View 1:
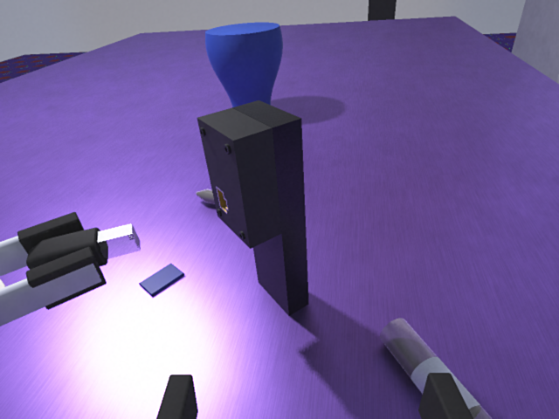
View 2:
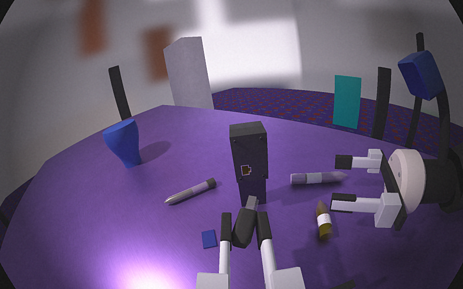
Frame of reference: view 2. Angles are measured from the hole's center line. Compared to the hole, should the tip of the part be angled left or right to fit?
Left.
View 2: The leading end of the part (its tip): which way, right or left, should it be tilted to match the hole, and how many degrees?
Left, 17.6°
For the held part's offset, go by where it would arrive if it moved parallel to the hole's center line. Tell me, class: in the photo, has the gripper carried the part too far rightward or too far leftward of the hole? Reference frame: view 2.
It has carried it too far rightward.
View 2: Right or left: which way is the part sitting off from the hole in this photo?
right
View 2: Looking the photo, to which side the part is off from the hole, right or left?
Right
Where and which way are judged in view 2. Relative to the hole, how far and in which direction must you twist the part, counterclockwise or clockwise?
Twist it 8.3° counterclockwise.
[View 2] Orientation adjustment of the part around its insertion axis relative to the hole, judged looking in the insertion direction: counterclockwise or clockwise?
counterclockwise
